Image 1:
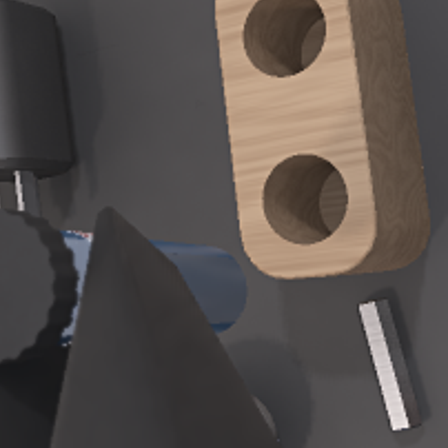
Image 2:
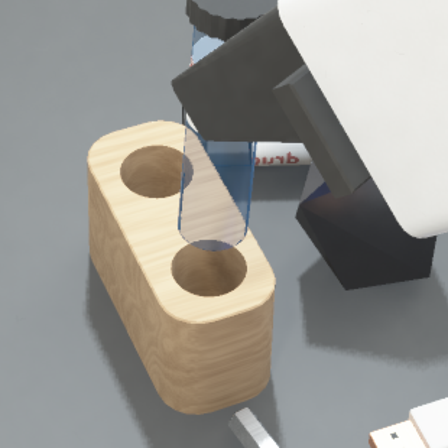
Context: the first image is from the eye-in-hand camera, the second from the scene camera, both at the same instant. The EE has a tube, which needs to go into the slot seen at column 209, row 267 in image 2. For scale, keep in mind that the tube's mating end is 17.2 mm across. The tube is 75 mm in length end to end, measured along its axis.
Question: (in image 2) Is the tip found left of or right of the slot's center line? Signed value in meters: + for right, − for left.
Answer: +0.0006

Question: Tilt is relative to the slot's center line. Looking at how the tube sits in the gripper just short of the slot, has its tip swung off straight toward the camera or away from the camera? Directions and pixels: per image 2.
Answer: Its tip has swung 4° toward the camera.

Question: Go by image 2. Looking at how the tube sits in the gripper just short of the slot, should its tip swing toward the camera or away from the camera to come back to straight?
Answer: Its tip should swing 4° away from the camera.

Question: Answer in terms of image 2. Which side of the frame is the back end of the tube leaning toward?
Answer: Right

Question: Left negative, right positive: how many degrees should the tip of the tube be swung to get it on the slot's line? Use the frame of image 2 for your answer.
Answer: 3°

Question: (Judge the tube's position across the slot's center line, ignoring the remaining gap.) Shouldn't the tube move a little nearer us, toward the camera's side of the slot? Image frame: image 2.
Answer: No

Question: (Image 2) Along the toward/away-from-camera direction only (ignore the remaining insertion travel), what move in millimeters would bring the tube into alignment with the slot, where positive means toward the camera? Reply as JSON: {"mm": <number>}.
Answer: {"mm": -19.1}
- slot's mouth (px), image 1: [304, 199]
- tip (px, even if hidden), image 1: [207, 290]
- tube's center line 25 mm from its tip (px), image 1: [149, 289]
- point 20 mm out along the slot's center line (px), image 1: [265, 196]
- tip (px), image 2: [212, 228]
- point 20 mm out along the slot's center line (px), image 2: [210, 215]
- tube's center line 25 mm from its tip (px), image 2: [219, 153]
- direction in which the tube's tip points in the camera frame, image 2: [-0.11, 0.78, 0.62]
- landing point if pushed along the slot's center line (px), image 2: [209, 324]
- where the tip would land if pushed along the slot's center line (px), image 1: [283, 283]

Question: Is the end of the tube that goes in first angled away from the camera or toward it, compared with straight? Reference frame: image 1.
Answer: away

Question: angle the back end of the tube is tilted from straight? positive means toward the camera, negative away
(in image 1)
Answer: +4°
